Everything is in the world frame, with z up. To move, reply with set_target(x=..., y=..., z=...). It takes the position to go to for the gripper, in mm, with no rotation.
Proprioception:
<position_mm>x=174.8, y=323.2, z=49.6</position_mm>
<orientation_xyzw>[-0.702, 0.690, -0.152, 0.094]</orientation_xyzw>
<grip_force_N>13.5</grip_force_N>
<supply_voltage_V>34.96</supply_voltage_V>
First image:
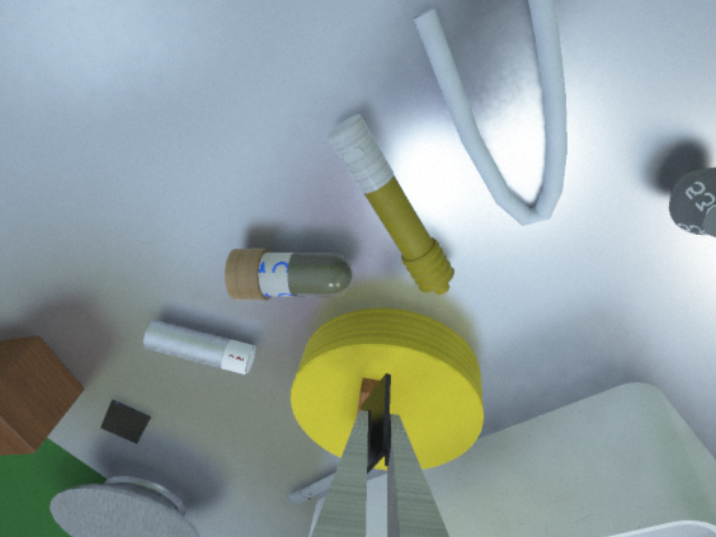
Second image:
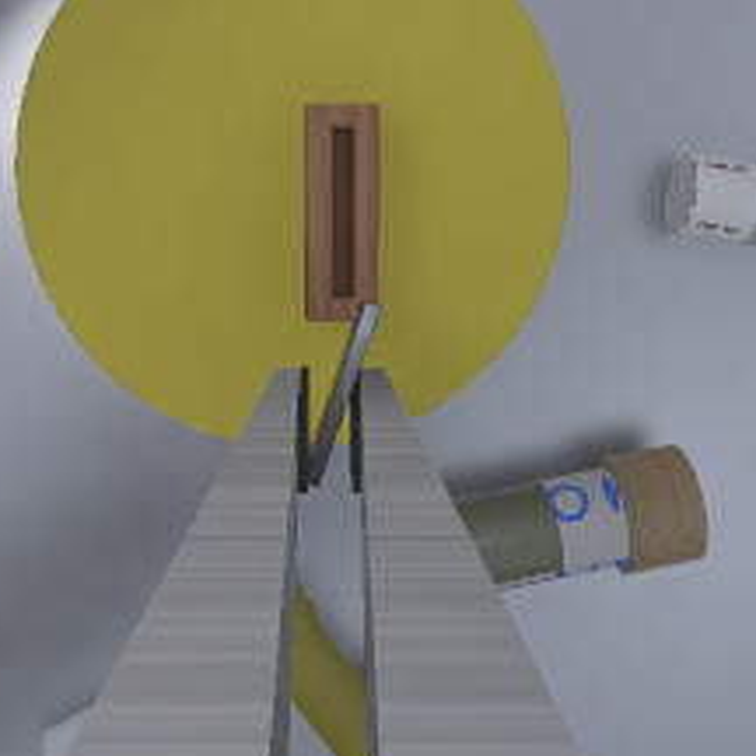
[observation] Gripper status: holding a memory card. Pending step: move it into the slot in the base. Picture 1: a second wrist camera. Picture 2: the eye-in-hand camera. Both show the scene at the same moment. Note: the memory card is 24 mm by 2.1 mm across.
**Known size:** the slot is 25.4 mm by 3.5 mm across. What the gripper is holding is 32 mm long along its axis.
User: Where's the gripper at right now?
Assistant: x=174.8, y=323.2, z=49.6

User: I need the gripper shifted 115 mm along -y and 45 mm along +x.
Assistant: set_target(x=219.8, y=208.2, z=49.6)
